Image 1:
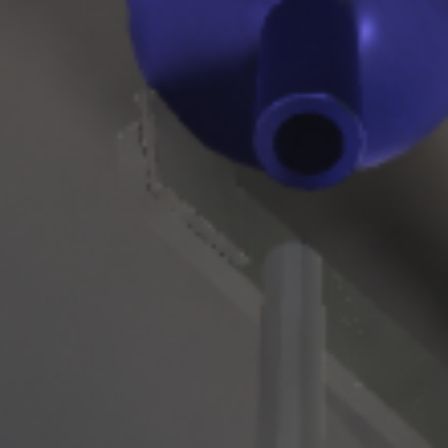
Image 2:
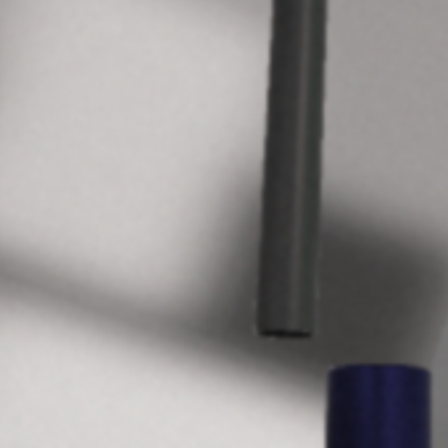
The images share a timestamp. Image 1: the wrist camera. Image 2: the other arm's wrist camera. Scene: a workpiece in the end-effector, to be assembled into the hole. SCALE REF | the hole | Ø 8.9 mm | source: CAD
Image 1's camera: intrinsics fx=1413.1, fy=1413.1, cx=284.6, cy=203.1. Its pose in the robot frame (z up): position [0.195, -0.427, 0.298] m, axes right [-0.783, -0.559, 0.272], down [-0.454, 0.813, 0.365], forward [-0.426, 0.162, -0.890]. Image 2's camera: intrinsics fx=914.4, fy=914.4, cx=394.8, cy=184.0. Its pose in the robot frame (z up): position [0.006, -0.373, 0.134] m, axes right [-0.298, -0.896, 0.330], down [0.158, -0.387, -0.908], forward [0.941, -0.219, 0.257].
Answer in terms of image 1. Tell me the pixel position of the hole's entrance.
(309, 144)

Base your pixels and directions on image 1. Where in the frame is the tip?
(292, 267)

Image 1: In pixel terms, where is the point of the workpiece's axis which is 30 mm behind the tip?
(289, 420)

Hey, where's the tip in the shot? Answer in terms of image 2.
(285, 334)

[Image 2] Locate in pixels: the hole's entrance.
(379, 369)

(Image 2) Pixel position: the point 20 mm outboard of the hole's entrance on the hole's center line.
(380, 221)

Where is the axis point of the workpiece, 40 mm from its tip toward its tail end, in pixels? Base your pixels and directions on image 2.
(298, 29)

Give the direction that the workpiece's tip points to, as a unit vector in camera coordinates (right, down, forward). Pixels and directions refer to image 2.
[-0.01, 0.95, -0.31]

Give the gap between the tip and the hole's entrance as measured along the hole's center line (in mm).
2.5 mm

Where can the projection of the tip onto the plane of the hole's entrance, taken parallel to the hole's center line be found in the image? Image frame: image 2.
(284, 356)

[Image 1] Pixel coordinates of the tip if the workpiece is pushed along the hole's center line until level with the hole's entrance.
(293, 256)

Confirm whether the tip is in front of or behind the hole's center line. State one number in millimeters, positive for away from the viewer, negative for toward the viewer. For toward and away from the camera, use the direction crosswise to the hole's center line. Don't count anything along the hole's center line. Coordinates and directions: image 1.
16.5

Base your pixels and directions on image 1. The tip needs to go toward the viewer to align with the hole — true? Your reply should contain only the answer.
yes

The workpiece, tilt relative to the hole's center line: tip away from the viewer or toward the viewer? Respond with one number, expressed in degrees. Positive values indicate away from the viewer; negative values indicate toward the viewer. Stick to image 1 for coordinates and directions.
0

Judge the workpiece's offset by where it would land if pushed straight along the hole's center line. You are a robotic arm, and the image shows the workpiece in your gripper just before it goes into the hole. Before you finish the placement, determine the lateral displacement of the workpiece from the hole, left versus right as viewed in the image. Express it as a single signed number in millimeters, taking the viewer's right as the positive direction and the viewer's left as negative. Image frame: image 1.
-1.8 mm

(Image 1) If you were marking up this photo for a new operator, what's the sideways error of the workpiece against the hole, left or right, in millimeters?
Left, 1.8 mm

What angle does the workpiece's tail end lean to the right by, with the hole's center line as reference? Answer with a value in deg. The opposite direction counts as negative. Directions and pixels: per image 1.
0

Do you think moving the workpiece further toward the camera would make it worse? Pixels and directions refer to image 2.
Yes
